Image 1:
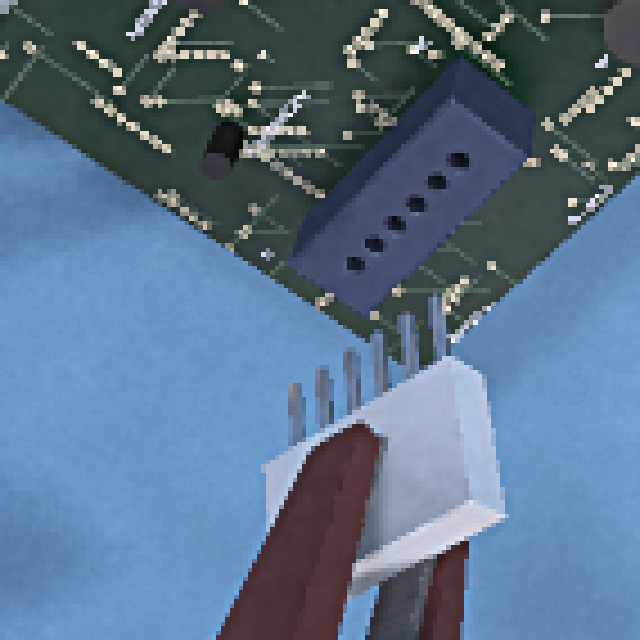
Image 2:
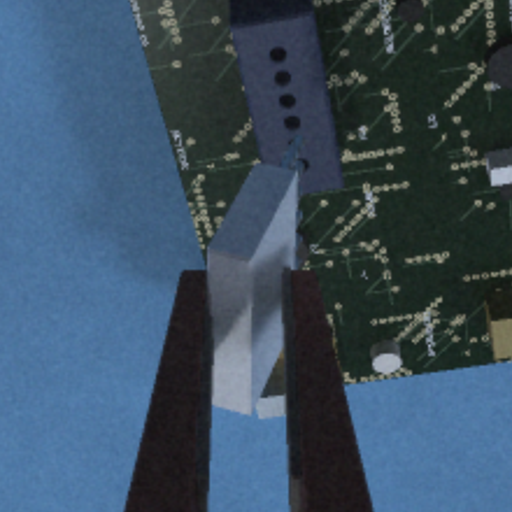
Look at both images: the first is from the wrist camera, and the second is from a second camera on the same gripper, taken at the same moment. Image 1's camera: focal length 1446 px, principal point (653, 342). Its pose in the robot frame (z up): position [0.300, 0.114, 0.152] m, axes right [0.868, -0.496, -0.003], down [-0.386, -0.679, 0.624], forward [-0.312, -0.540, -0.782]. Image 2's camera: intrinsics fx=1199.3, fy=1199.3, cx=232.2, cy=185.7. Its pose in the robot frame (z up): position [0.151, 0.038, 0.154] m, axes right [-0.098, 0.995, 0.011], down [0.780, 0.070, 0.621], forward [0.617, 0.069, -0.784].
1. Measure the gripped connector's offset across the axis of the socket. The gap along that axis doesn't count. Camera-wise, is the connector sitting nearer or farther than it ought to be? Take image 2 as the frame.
nearer

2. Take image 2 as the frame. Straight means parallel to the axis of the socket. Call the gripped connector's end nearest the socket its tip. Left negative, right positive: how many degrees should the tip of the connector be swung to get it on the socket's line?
-20°

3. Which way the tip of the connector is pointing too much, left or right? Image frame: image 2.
It points too much to the right.

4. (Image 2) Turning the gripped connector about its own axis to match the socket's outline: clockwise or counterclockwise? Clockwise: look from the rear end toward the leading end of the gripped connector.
Counterclockwise
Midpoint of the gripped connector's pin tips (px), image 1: (363, 345)
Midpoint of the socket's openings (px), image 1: (405, 215)
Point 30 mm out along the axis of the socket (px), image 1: (357, 409)
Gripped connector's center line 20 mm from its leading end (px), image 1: (384, 536)
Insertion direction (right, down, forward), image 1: [0.00, -0.62, 0.78]
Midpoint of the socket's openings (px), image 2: (289, 112)
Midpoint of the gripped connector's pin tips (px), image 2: (297, 202)
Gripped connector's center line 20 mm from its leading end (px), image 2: (238, 319)
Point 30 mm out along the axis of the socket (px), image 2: (303, 272)
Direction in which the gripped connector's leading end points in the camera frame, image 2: [0.34, -0.58, 0.74]
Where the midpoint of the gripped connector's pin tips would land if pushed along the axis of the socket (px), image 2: (289, 102)
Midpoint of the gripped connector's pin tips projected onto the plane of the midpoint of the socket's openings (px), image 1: (394, 223)

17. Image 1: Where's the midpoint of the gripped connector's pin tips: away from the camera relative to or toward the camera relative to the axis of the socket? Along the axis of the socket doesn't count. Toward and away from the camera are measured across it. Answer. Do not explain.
Away

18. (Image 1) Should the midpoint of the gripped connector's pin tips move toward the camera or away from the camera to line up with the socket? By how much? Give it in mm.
Toward, 1.3 mm

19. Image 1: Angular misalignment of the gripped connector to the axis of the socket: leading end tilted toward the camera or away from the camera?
Toward

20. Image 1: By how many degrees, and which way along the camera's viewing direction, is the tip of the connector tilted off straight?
13° toward the camera
